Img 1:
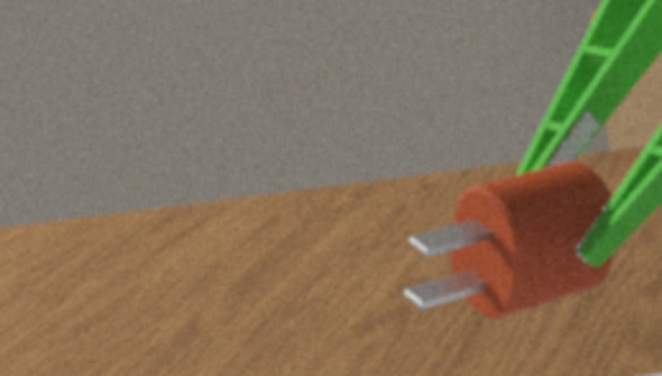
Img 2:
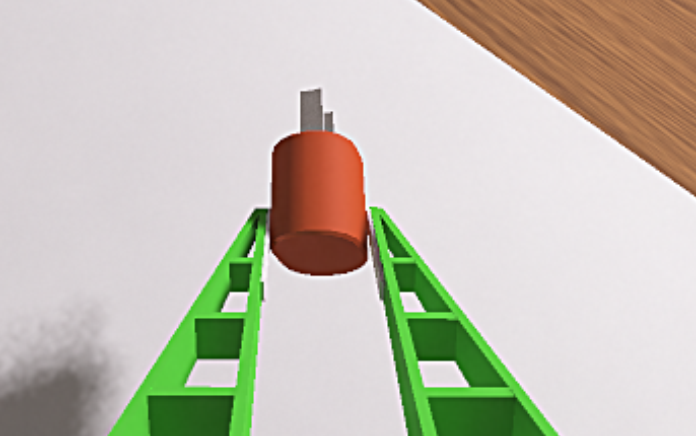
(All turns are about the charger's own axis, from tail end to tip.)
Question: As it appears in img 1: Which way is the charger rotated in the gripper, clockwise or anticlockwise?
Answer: Clockwise
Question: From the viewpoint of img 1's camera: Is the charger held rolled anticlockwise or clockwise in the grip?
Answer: Clockwise
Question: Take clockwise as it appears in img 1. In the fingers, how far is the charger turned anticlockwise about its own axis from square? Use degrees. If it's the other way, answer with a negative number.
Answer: -16
